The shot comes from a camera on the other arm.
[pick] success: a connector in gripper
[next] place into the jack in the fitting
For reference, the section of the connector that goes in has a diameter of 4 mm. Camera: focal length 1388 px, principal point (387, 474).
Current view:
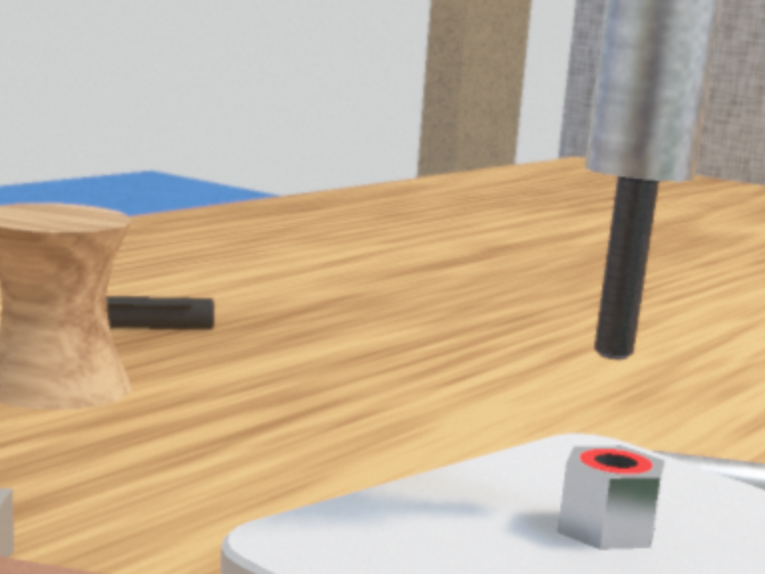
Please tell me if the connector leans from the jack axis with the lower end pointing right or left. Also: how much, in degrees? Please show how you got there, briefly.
Lower end at (612, 356)
30 mm back along its center line: (658, 41)
If it were straight, that would be at (654, 41)
The difference has a component of 3.3 px right
At about 11.01 px/mm, that's 3.3 / 11.01 = 0.3 mm
Its back end leans asin(0.3 / 30) = 1° that way, so its lower end points left
Final answer: 1° left

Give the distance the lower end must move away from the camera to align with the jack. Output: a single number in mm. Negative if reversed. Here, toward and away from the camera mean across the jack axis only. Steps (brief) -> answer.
Lower end at (612, 356), jack at (616, 461)
Gap along the axis ≈ 9.4 mm
Pushed straight in, it lands at (601, 445)
Its miss has a component of 13.9 px farther from the camera
Scale that way ≈ 3.16 px/mm
Offset = 13.9 / 3.16 = 4.4 mm
Final answer: -4.4
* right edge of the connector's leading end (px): (626, 358)
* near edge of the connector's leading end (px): (612, 359)
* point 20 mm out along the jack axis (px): (643, 260)
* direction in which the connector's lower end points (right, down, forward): [-0.09, 0.94, 0.33]
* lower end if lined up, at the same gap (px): (628, 369)
